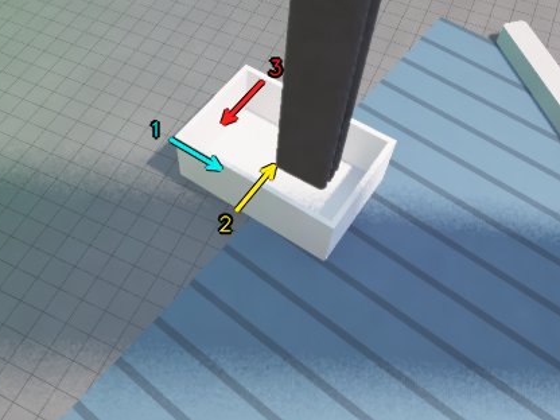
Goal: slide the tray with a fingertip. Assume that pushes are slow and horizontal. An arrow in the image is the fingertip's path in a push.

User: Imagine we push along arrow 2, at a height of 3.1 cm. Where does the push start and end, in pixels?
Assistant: From [237, 210] to [273, 166]

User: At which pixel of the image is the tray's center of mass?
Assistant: [282, 163]

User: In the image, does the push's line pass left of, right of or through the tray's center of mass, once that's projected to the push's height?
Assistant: Through it

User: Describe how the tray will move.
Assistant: It slides along with almost no turn.
